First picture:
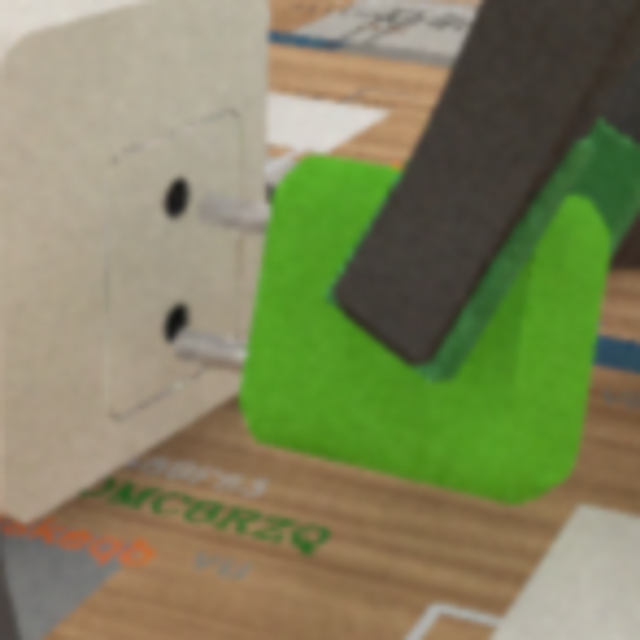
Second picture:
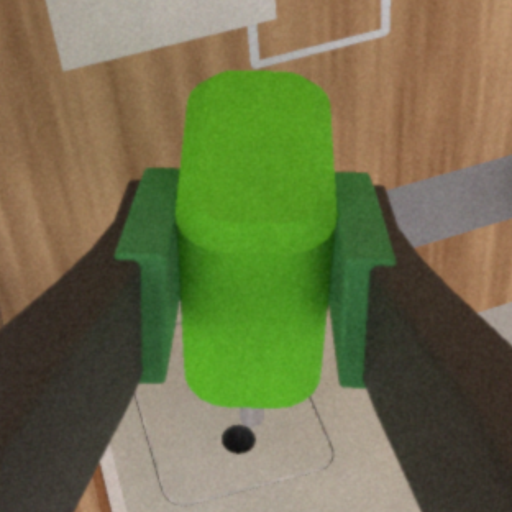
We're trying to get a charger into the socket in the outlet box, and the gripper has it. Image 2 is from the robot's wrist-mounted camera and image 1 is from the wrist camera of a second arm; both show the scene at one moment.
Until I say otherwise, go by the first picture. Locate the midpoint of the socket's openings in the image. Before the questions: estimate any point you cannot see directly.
[176, 261]
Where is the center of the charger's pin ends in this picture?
[192, 275]
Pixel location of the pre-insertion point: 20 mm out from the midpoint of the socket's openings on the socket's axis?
[294, 291]
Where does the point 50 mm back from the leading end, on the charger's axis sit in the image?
[520, 342]
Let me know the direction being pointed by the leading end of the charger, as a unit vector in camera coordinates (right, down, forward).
[-0.91, -0.12, 0.40]
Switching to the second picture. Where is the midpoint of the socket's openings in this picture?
[223, 397]
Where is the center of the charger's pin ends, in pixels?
[252, 373]
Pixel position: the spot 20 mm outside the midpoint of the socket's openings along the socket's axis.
[226, 327]
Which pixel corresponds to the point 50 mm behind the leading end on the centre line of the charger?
[257, 175]
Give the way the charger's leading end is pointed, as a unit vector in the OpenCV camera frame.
[-0.02, 0.74, 0.68]
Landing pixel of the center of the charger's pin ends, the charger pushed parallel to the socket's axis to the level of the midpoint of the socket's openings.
[251, 395]
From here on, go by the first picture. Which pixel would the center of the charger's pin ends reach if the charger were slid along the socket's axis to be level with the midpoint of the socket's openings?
[154, 266]
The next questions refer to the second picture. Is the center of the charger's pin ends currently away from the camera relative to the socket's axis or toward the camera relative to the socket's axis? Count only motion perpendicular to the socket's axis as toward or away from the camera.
away
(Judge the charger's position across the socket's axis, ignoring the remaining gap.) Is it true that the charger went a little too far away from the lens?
Yes
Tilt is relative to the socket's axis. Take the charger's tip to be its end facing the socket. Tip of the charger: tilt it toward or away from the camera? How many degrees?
Toward, 2°
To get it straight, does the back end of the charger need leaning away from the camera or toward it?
Away from the camera
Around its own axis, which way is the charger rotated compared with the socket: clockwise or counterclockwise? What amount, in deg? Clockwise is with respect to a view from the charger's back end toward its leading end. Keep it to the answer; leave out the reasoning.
clockwise, 19°
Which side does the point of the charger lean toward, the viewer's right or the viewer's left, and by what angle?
The viewer's right, 2°
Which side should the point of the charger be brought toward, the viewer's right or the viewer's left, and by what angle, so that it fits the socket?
The viewer's left, 2°
